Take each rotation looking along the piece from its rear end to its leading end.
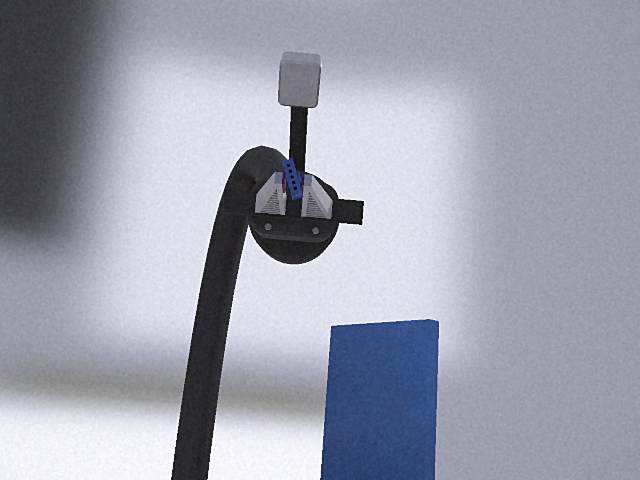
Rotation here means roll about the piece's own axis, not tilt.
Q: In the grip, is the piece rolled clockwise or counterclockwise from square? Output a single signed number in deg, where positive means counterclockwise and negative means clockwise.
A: -21
